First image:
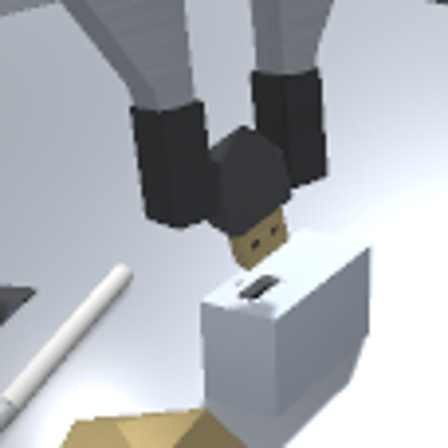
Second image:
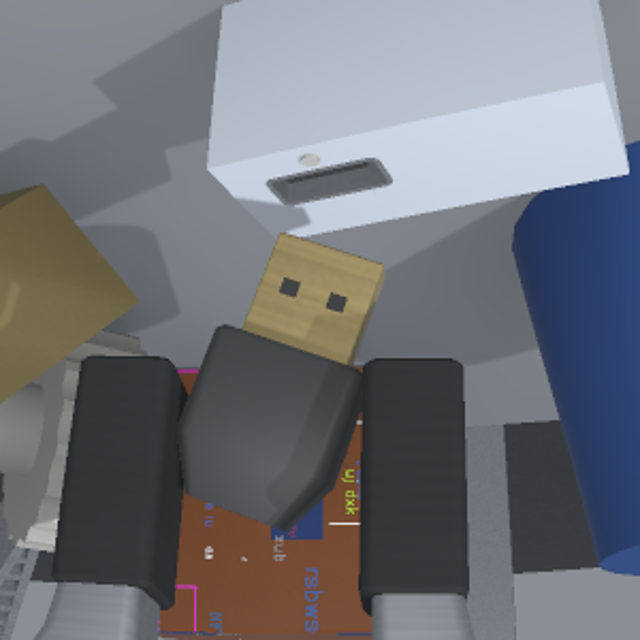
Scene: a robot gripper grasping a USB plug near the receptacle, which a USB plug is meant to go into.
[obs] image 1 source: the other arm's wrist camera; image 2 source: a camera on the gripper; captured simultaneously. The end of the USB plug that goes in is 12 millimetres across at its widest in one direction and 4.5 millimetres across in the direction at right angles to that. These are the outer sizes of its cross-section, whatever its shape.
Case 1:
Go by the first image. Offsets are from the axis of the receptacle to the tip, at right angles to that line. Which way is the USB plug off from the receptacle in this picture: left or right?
right
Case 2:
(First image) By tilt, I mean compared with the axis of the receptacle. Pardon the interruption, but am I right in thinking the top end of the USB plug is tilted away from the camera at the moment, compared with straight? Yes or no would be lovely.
No
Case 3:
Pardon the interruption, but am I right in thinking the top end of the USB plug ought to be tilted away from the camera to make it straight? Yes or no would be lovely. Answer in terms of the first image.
Yes
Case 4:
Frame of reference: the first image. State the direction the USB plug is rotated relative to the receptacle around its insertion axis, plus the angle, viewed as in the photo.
clockwise, 19°
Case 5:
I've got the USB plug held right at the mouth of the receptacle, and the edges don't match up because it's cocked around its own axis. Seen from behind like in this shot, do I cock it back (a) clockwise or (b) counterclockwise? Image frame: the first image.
b
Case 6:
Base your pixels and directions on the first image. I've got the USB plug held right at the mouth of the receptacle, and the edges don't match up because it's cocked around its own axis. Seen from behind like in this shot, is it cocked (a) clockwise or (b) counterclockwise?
a
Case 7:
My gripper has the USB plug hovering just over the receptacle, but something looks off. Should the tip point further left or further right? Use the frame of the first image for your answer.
Further left.
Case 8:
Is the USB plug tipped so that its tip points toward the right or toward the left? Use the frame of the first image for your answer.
Its tip points toward the right.
